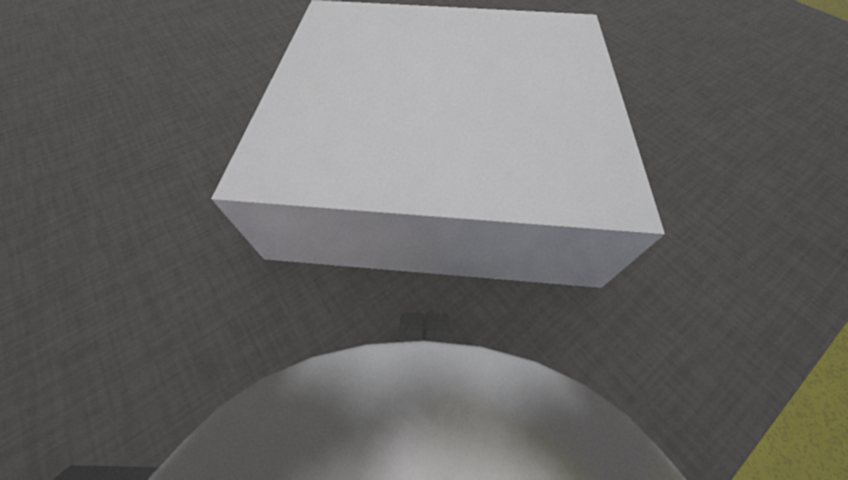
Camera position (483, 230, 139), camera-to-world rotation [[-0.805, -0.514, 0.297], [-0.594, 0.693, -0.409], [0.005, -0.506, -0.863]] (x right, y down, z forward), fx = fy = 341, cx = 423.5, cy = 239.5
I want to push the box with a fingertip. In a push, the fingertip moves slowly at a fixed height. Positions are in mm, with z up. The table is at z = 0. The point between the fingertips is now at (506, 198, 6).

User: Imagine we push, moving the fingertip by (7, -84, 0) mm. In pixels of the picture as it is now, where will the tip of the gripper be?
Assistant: (512, 183)

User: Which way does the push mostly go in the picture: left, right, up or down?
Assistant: up

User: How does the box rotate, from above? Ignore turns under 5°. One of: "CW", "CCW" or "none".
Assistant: CCW

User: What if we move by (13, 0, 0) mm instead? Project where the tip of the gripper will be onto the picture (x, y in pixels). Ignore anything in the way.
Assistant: (398, 305)

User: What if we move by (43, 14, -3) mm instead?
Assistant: (322, 291)
